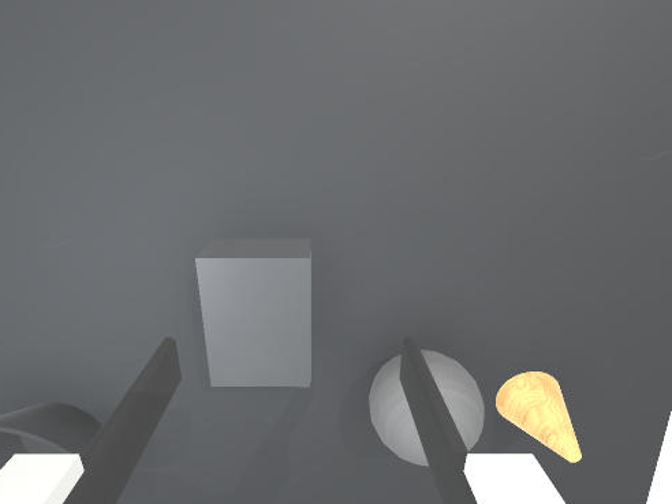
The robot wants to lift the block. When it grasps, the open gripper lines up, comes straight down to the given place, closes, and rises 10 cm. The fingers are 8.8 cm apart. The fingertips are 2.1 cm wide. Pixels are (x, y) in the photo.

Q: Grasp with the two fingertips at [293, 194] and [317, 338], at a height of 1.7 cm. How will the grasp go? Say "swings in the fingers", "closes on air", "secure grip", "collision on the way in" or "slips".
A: collision on the way in
